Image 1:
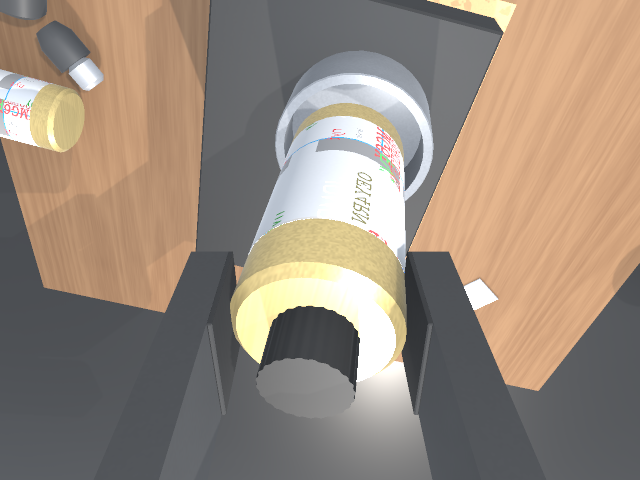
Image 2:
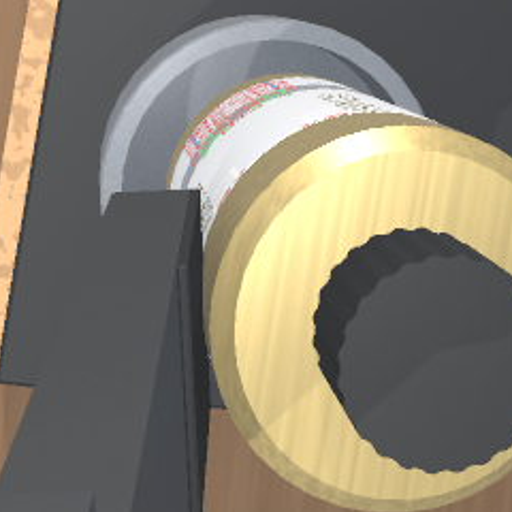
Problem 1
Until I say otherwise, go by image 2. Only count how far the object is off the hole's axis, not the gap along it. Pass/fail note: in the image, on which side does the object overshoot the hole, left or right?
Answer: Right
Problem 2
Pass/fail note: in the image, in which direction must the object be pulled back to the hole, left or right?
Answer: Left
